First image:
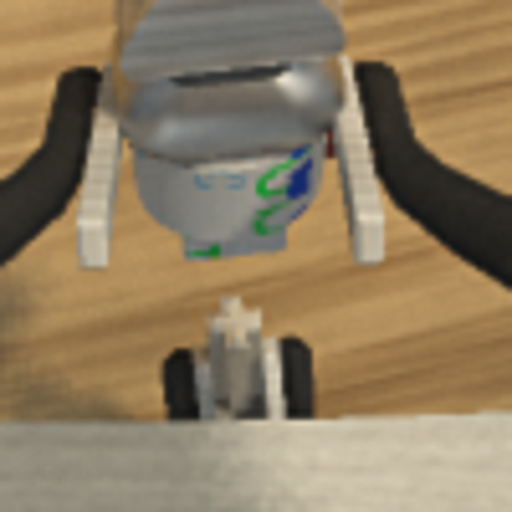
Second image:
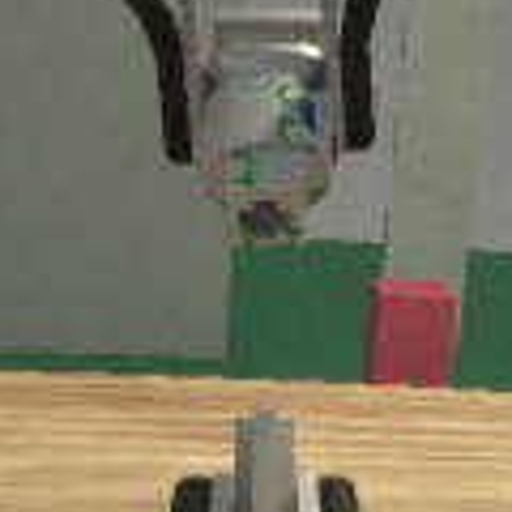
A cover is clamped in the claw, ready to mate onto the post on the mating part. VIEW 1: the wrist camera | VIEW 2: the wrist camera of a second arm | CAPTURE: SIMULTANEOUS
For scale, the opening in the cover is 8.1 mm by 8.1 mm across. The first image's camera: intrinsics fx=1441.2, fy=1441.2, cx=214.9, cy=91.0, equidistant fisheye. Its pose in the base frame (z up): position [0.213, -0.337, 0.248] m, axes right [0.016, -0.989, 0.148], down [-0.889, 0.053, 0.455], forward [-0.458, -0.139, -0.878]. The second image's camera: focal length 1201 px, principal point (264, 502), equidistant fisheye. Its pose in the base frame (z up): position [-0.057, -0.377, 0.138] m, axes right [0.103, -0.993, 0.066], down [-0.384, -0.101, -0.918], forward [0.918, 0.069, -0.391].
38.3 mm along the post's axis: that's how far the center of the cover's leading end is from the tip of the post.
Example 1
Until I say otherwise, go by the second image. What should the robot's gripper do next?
It's lined up and straight, so push it straight on.
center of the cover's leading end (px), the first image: (229, 210)
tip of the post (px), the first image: (233, 319)
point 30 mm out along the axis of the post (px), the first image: (229, 238)
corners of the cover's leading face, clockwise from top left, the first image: (173, 170), (273, 158), (287, 251), (184, 263)
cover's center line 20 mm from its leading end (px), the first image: (228, 133)
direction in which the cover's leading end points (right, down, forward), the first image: [0.02, 0.48, 0.88]
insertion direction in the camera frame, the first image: [0.03, 0.48, 0.88]
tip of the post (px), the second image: (264, 419)
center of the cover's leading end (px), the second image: (265, 219)
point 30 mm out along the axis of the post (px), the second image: (264, 257)
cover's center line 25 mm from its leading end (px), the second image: (266, 118)
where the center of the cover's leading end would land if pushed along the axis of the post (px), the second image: (265, 419)
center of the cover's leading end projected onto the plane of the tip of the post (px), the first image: (234, 319)
